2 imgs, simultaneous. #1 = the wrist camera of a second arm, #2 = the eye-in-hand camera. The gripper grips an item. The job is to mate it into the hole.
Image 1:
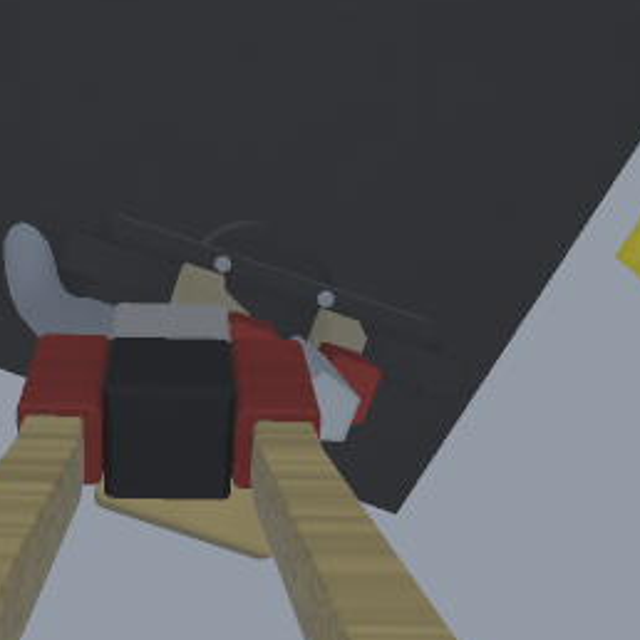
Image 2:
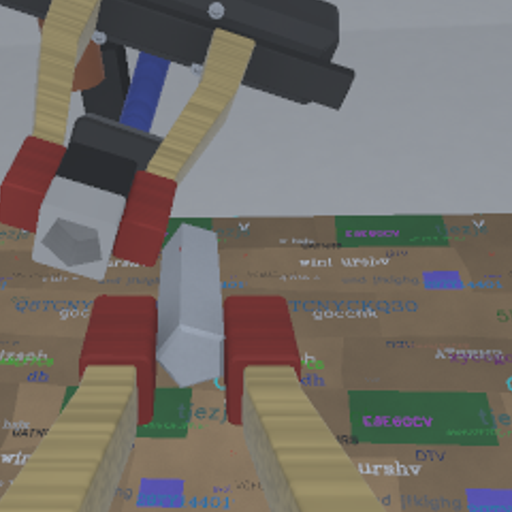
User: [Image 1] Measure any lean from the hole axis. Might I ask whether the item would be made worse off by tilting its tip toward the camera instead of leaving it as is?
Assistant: Yes
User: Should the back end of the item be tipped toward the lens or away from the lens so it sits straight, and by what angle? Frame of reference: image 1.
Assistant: Toward the lens, 19°
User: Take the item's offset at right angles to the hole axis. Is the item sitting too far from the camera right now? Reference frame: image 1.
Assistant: Yes
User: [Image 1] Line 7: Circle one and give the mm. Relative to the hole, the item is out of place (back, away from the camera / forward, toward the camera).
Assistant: Back, away from the camera, 14 mm
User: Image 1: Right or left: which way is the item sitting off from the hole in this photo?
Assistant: right
